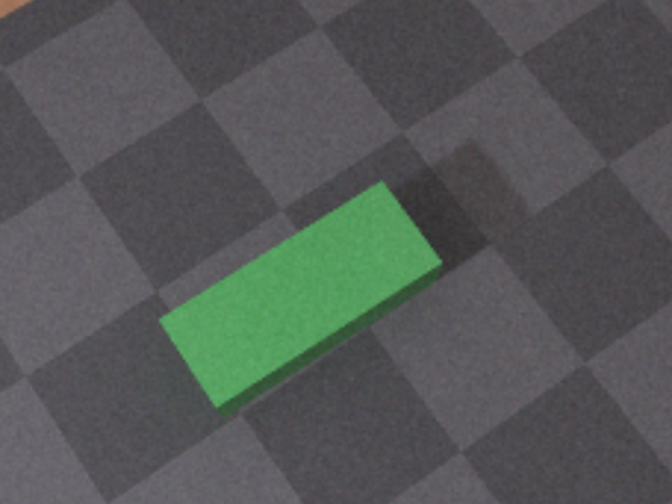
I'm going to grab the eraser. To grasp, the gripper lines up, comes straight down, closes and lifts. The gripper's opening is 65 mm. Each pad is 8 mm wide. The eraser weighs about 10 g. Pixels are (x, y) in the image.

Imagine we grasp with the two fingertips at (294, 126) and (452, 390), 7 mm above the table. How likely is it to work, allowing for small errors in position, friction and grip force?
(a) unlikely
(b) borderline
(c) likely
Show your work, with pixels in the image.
Way in: clear.
The fingers overlap it by 4 mm from their tips.
Width at the pads: 21 mm
Once gripped, the pads press on it about 5° from head-on.
Weight: about 10 g
Center of mass: (302, 299), 17 mm horizontally from the middle of where it's gripped
The pads can hold that.
Answer: c
